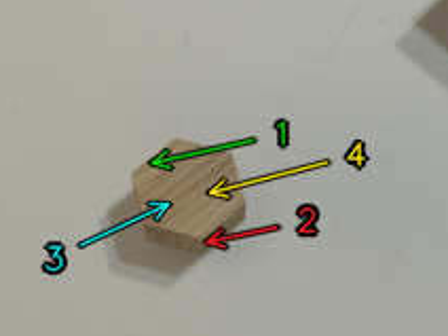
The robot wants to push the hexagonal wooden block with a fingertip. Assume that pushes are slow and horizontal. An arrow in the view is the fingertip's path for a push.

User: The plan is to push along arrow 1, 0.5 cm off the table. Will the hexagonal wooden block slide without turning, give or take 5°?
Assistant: No.

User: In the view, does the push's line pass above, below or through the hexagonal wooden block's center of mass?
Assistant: Above it

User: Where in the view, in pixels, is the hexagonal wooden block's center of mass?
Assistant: (188, 196)

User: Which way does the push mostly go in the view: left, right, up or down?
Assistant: left

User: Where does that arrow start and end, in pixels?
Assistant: From (254, 140) to (152, 163)
